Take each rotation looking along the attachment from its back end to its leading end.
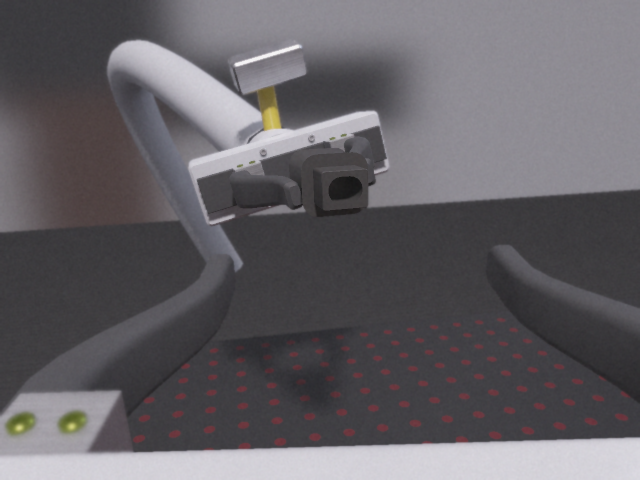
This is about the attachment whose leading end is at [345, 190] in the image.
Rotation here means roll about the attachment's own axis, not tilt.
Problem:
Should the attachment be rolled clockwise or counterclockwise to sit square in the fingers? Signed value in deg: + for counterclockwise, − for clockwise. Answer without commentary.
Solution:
-13
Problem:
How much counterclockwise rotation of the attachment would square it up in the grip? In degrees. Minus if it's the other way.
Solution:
-13
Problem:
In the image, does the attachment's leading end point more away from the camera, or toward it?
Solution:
Toward
